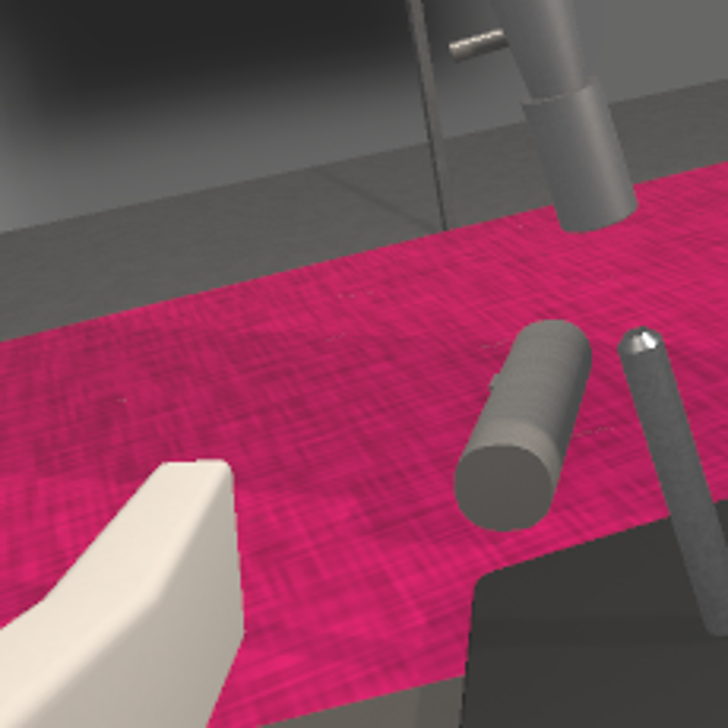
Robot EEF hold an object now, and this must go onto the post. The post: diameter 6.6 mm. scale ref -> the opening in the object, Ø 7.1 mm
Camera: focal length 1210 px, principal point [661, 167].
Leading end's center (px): [600, 217]
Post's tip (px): [636, 332]
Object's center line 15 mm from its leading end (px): [567, 114]
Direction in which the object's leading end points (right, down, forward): [0.28, 0.93, 0.25]
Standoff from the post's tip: 17.5 mm
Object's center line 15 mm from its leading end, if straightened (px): [567, 114]
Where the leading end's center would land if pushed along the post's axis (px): [636, 332]
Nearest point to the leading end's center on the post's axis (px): [600, 217]
